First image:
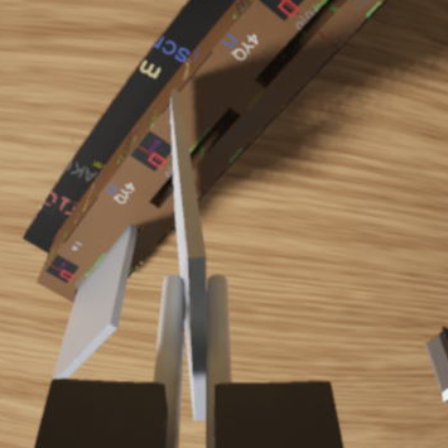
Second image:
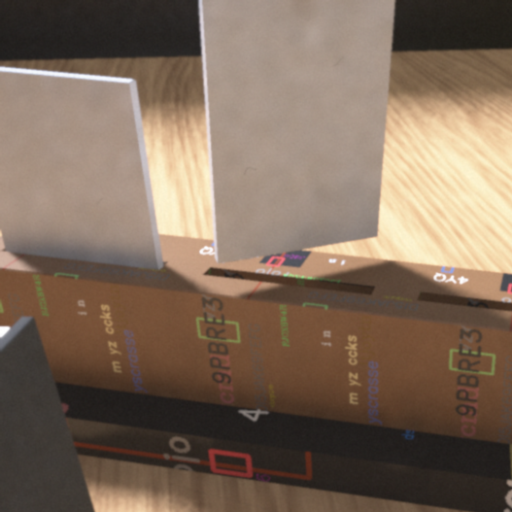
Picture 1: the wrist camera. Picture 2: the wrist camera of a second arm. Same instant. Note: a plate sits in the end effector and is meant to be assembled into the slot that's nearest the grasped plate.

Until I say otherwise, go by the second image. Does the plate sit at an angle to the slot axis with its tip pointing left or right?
Left

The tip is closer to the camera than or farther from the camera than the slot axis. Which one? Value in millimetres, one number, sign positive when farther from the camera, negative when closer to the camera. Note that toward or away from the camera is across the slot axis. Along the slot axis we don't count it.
+5

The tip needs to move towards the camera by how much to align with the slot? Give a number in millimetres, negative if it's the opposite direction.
+5

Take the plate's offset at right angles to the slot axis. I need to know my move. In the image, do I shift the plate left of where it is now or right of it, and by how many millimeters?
Left of it, 3 mm

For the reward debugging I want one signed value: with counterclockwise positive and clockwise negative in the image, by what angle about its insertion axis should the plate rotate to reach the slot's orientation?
-38°

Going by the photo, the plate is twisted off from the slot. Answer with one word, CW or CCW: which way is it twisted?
CCW

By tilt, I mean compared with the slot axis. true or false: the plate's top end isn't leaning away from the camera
true

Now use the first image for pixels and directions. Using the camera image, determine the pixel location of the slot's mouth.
x=192, y=160

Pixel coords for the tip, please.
x=176, y=156

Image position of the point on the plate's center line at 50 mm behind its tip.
x=190, y=277

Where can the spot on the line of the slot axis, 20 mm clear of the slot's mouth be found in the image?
x=189, y=198

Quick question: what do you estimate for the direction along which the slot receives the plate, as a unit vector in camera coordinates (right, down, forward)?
[0.01, -0.59, 0.80]

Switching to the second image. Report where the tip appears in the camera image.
x=300, y=247

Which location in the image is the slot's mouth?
x=288, y=280

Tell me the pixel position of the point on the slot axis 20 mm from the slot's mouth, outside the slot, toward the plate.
x=283, y=195

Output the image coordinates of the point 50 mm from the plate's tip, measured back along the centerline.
x=302, y=17

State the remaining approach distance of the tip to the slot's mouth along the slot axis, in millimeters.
5 mm

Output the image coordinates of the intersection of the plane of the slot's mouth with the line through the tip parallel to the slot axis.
x=301, y=269

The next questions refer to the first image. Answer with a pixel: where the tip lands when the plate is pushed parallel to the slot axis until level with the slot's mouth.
x=178, y=147

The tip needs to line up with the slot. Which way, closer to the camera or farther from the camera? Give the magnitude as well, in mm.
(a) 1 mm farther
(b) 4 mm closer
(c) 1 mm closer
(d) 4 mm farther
d

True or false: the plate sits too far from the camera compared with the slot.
False
